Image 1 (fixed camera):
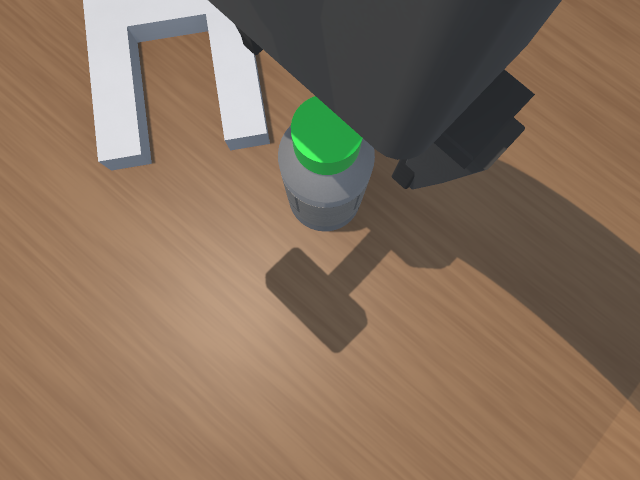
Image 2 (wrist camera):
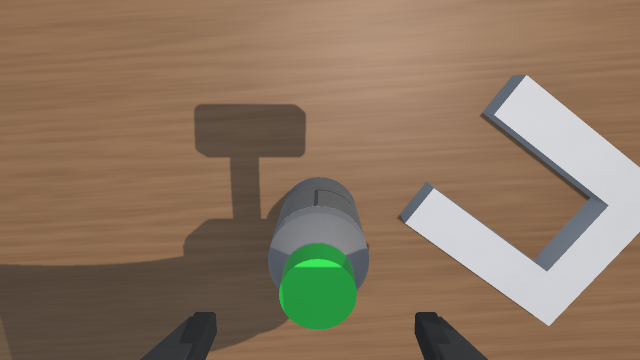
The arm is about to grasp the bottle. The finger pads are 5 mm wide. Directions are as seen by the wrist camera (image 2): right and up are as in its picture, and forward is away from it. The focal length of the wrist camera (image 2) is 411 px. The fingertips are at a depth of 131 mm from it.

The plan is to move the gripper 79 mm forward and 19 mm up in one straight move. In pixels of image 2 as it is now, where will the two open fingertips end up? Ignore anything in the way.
(256, 232) and (379, 232)

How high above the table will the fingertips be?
32 mm

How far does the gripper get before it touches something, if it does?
About 67 mm

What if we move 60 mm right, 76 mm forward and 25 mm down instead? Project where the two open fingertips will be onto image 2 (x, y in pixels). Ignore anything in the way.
(373, 320) and (498, 320)

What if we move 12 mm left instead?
(180, 322) and (377, 322)

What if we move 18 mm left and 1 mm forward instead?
(161, 321) and (357, 321)
